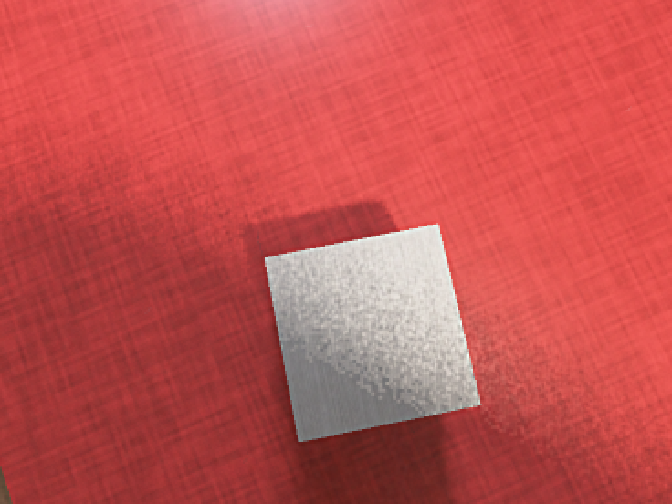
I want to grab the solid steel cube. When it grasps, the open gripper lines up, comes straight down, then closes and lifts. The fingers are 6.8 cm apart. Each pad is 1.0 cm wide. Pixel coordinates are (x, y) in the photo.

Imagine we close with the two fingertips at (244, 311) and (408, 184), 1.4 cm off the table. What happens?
It slips out as the fingers close.
